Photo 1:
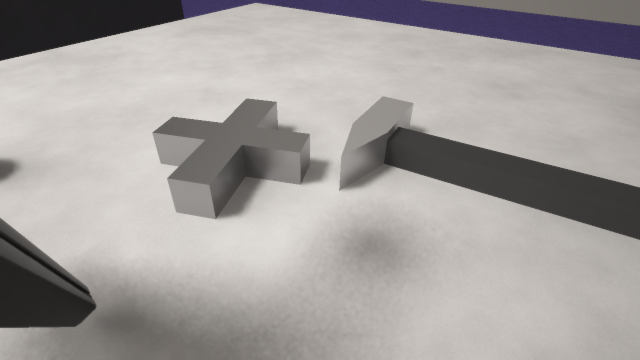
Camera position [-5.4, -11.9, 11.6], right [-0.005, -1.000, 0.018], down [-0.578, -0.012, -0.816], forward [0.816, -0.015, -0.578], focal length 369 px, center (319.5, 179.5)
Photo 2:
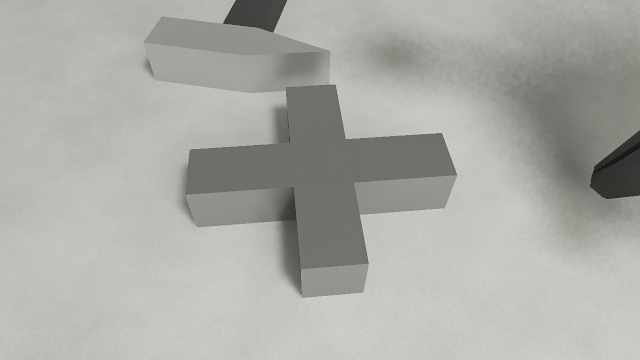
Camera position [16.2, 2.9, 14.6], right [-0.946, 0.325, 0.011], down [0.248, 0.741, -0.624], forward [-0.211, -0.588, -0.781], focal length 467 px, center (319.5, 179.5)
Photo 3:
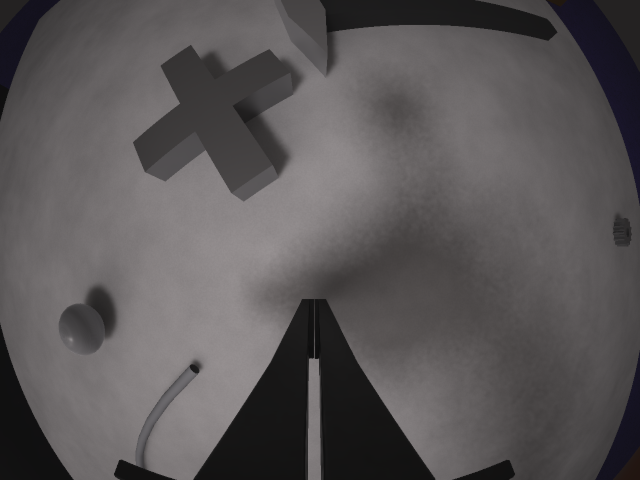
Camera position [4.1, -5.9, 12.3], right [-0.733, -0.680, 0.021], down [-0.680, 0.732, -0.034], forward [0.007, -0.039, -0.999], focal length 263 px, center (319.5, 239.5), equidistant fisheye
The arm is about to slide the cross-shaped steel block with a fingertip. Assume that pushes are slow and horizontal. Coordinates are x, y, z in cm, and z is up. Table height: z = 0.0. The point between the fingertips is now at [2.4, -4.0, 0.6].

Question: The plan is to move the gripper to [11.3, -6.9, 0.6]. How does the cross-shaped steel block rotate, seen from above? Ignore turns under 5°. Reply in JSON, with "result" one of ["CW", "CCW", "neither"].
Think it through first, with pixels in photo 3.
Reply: The push goes from [314, 305] to [223, 135].
In photo 3, it goes mostly up.
The center of mass is at [212, 113].
The push's line passes through the center of mass.
Pushing up, through the center of mass, slides it with almost no turn.
Answer: {"result": "neither"}
